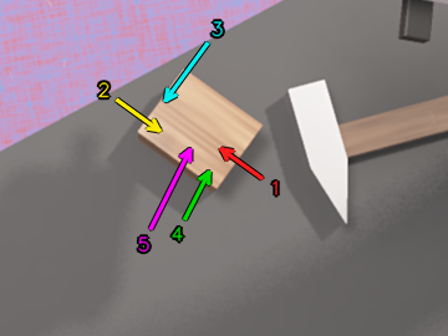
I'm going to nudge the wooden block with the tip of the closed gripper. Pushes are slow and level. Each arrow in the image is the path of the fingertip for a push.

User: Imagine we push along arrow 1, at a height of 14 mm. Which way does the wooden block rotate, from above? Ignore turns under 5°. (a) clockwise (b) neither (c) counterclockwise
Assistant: b
